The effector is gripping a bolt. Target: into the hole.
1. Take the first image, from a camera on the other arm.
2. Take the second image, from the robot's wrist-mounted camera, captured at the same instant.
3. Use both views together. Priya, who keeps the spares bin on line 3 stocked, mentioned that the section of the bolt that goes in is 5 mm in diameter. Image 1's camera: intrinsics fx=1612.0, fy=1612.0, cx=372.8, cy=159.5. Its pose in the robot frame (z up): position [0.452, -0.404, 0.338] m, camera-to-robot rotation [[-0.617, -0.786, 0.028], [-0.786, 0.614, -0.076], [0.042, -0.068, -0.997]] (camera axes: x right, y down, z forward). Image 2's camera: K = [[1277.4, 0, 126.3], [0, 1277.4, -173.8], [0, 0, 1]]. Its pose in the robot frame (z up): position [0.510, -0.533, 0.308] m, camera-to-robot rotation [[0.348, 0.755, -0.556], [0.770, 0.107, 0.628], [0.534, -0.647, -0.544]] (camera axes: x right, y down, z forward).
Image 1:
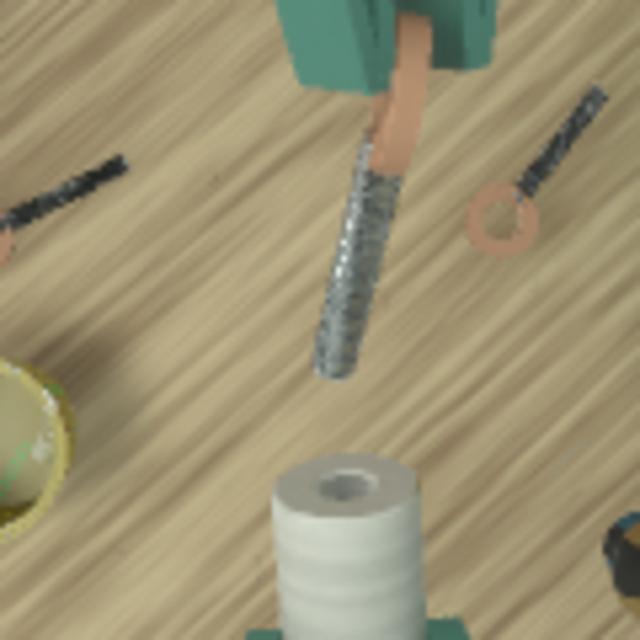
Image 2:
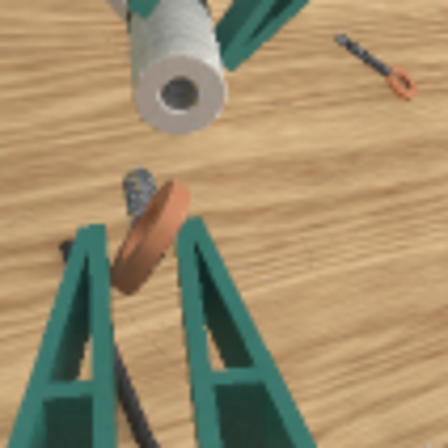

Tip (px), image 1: (332, 367)
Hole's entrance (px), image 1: (345, 484)
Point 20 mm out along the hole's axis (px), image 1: (334, 296)
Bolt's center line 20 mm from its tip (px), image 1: (368, 218)
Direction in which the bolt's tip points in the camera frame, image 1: [-0.19, 0.81, 0.55]
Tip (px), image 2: (138, 182)
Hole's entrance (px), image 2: (179, 95)
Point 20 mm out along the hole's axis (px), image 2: (190, 167)
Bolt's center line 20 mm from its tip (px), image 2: (144, 211)
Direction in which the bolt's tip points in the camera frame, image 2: [-0.03, 0.08, 1.00]
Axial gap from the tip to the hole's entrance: 7.2 mm
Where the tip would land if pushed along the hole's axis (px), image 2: (136, 156)
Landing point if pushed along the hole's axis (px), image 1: (336, 429)
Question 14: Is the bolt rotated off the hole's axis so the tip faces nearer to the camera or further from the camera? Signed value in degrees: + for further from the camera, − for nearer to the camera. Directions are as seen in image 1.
+19
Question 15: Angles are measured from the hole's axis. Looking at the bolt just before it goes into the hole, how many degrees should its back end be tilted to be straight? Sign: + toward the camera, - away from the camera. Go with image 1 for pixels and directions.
-19°
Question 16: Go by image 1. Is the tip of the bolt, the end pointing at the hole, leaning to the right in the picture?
No
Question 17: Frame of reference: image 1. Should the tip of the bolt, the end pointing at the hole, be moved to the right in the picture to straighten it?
Yes
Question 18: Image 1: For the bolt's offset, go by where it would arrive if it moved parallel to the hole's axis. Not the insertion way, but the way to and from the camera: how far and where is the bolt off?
13.0 mm too far from the camera
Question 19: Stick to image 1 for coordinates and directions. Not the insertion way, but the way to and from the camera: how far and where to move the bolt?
13.0 mm closer to the camera
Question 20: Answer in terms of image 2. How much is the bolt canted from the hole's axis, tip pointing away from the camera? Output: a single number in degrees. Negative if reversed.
+23
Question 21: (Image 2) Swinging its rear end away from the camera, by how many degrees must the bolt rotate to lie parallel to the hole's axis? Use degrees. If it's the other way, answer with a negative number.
+23
